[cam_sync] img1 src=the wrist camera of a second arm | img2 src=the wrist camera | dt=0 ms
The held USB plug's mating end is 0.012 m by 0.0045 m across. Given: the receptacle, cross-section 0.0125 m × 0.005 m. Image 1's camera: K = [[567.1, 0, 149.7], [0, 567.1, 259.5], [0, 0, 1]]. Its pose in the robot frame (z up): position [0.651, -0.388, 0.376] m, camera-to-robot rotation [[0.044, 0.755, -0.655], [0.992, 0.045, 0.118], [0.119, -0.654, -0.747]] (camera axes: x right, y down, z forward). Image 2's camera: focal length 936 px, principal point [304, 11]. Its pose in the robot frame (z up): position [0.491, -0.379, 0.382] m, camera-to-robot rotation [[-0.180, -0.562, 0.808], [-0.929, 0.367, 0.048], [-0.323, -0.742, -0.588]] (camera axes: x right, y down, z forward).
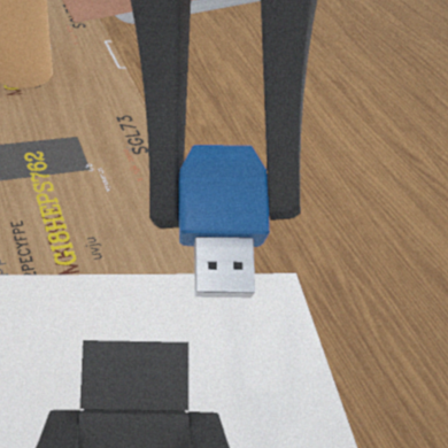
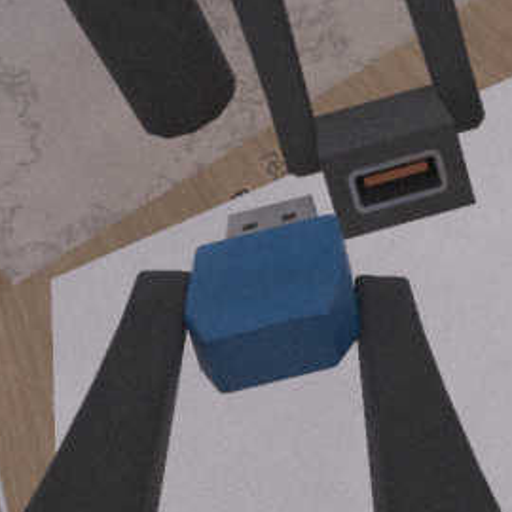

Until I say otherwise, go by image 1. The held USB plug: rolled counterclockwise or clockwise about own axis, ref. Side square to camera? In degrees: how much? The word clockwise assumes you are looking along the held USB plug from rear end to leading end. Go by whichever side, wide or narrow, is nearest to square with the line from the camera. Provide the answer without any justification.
7 degrees counterclockwise
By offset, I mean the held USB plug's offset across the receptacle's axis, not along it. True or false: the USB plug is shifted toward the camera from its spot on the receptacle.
True
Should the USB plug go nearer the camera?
No
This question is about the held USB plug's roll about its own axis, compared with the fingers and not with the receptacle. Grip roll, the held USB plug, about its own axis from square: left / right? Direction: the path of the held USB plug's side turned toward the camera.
right
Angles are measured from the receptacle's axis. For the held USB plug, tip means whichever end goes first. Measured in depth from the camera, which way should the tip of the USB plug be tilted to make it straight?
Away from the camera
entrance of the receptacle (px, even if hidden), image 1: [135, 344]
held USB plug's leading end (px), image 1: [224, 295]
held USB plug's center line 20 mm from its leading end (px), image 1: [222, 205]
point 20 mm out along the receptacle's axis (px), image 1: [137, 250]
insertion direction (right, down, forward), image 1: [-0.02, 0.97, -0.24]
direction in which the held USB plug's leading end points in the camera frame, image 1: [-0.02, 0.95, -0.30]
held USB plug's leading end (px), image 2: [273, 218]
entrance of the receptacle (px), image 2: [397, 181]
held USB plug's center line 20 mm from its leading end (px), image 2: [273, 291]
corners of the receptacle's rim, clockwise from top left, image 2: [353, 177], [434, 154], [442, 185], [362, 208]
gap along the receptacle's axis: 10.0 mm
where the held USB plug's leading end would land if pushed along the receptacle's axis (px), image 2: [275, 193]
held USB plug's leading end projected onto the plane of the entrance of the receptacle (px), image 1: [225, 344]
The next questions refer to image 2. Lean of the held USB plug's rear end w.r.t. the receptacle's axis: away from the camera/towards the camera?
away
